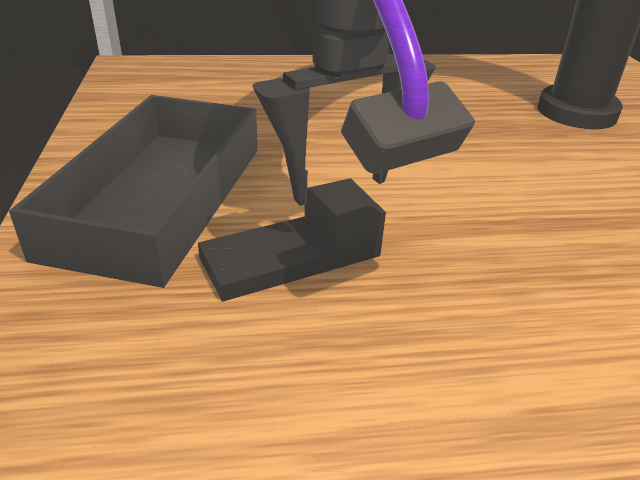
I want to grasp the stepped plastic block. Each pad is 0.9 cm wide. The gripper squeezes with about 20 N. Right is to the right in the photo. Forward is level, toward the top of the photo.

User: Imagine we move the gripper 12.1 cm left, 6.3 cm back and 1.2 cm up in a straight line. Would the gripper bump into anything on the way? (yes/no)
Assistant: no
